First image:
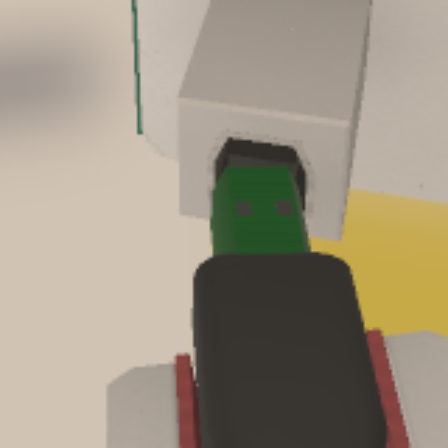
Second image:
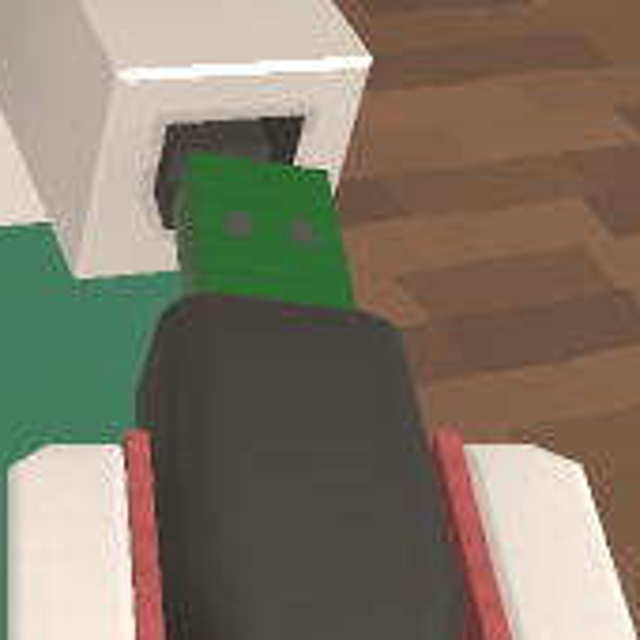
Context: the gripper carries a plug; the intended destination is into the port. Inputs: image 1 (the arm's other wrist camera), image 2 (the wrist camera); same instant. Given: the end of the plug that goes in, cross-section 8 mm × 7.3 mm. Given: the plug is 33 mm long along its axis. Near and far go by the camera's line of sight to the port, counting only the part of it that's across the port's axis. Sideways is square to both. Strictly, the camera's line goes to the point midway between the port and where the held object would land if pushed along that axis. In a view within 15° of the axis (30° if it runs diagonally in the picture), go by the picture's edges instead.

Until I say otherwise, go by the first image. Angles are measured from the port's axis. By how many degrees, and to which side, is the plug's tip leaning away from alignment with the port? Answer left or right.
14.8 degrees, left
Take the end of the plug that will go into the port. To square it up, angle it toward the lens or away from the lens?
Toward the lens
